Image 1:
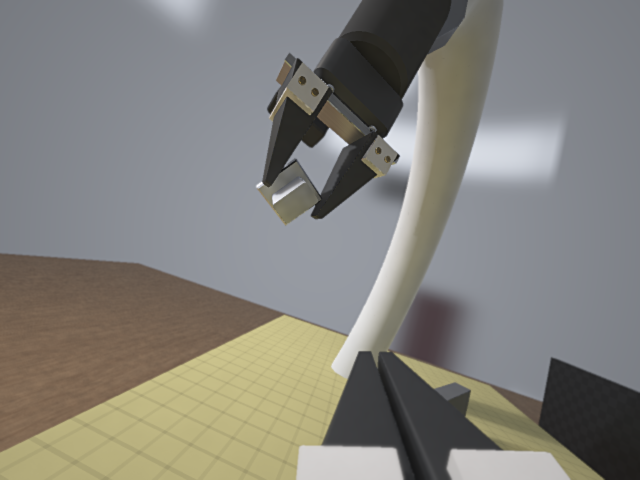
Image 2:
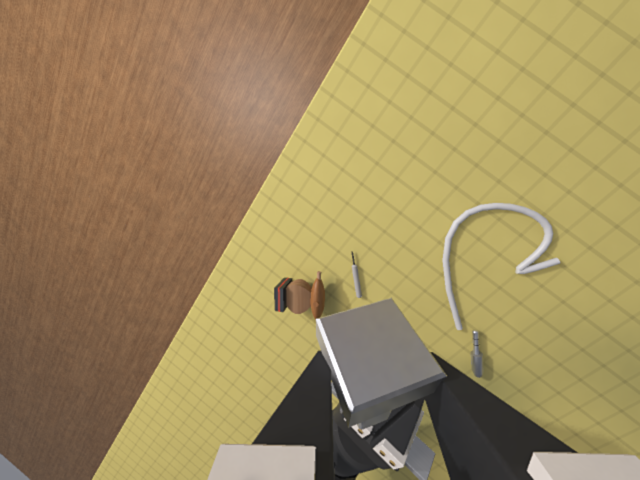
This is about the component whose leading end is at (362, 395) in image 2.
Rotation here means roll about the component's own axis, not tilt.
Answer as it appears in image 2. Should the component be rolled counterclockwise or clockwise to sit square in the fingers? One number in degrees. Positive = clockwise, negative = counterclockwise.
+20
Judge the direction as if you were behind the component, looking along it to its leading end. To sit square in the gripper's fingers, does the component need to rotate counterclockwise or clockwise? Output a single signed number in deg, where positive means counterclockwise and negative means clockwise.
-20
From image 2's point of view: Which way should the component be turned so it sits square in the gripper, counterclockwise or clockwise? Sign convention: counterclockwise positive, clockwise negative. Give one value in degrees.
-20
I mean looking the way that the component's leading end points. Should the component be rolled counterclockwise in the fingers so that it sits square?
no
